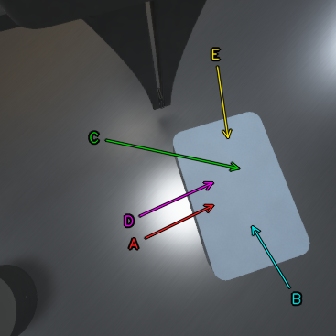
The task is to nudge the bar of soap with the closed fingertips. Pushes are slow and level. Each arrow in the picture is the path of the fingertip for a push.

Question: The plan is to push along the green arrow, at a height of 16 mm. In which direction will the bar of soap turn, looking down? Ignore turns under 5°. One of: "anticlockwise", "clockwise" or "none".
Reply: clockwise

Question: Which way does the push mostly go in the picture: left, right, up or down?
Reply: right

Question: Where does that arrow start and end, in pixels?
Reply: From [106, 140] to [238, 168]
